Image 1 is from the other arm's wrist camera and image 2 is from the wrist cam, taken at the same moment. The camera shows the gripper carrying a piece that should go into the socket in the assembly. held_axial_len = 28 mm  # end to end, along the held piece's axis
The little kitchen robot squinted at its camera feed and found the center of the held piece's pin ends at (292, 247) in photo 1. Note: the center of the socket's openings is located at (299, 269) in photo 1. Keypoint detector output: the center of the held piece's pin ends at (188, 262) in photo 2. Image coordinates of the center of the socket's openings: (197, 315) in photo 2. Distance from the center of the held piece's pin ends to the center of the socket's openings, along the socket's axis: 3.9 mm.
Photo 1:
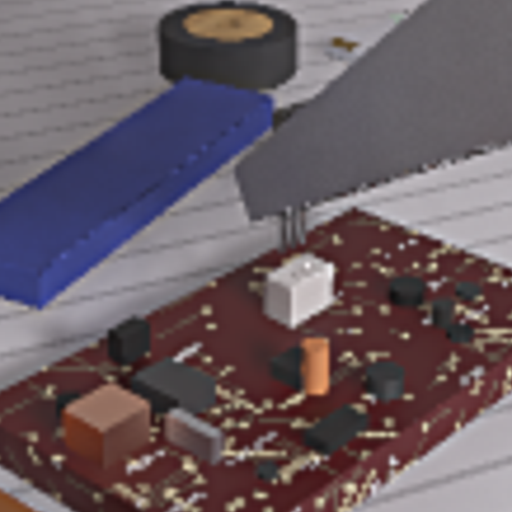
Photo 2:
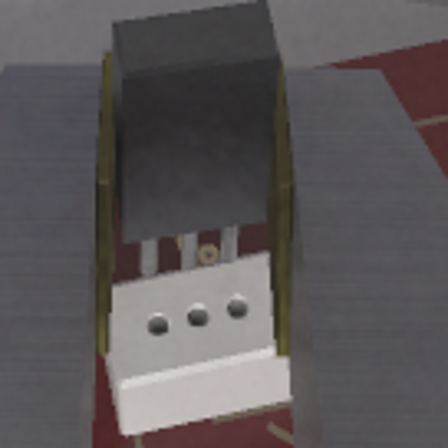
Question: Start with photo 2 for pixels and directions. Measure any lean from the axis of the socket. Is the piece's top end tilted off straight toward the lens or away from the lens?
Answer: Away from the lens, 2 degrees.
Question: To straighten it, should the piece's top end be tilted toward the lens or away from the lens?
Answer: Toward the lens, 2 degrees.
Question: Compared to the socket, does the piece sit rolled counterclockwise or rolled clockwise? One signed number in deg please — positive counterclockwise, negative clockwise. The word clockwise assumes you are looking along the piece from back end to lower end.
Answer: -2
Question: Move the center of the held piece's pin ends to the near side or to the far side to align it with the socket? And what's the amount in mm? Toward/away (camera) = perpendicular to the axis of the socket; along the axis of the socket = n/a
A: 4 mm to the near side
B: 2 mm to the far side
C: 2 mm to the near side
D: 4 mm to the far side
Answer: C
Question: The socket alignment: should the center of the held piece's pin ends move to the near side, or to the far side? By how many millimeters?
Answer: Near side, 2 mm
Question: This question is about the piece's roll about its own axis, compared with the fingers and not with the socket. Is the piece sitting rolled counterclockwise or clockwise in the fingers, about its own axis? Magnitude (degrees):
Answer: Counterclockwise, 10°
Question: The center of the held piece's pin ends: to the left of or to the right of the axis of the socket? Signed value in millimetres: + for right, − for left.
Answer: 0
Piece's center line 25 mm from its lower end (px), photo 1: (296, 120)
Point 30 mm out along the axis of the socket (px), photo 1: (304, 119)
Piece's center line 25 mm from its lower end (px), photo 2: (194, 59)
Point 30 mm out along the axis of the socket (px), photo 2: (191, 94)
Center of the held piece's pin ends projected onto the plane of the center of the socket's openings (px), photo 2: (189, 288)
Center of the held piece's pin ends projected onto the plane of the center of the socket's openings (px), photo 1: (291, 266)
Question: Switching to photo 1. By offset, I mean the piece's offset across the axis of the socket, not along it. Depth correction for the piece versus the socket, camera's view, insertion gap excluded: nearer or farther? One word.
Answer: nearer
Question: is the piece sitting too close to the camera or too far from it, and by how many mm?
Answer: too far from the camera, 1 mm
